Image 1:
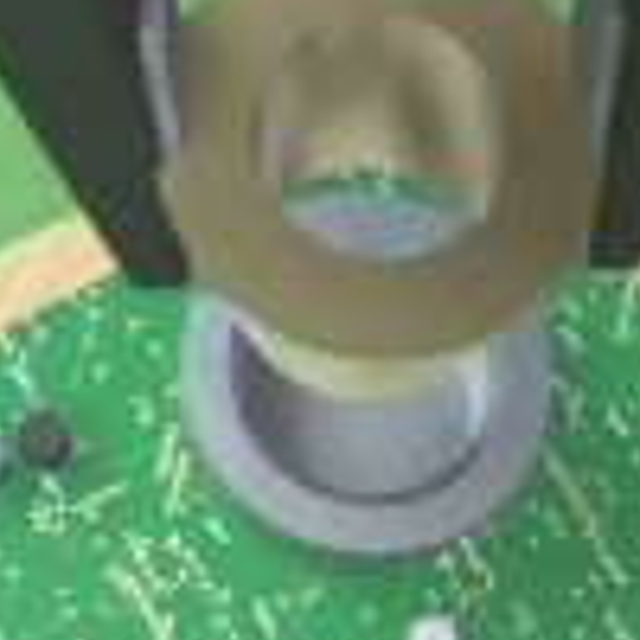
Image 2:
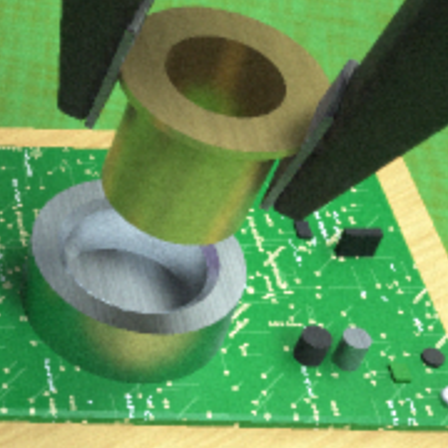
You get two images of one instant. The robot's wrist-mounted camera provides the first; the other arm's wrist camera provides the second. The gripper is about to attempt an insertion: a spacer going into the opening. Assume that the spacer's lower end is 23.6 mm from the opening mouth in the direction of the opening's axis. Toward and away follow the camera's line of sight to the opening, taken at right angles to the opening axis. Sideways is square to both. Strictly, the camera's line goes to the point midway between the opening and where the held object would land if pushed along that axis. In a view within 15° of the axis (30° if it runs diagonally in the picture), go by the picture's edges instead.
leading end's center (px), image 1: (365, 267)
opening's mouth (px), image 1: (370, 369)
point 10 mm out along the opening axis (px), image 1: (381, 342)
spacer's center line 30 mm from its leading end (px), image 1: (381, 139)
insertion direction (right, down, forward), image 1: [-0.17, 0.14, 0.97]
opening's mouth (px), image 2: (137, 252)
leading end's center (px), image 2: (173, 190)
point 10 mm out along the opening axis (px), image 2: (148, 219)
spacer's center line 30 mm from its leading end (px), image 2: (223, 79)
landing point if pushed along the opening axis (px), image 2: (147, 269)
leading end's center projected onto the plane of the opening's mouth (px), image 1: (342, 339)

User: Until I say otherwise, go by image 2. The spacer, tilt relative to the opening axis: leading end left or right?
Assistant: left

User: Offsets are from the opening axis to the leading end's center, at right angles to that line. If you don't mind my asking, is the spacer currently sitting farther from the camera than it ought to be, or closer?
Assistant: closer

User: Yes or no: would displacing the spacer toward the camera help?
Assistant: No

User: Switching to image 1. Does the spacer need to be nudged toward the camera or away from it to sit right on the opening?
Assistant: Toward it
